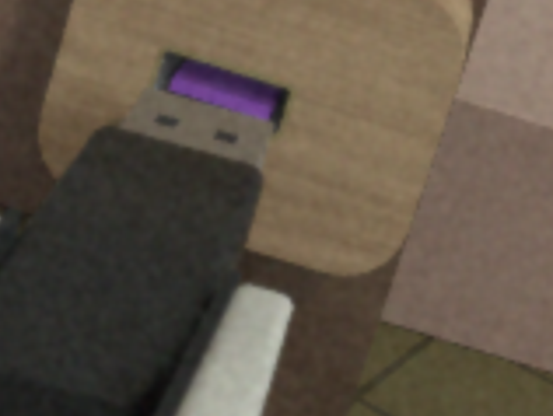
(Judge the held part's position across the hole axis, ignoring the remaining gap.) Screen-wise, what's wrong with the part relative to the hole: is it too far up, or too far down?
It's too far down on the screen.
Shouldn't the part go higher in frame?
Yes
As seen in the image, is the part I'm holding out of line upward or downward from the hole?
downward
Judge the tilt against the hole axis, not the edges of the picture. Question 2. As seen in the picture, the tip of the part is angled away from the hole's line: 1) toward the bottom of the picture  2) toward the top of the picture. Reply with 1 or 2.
2
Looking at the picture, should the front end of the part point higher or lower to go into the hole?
lower
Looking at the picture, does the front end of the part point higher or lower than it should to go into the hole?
higher
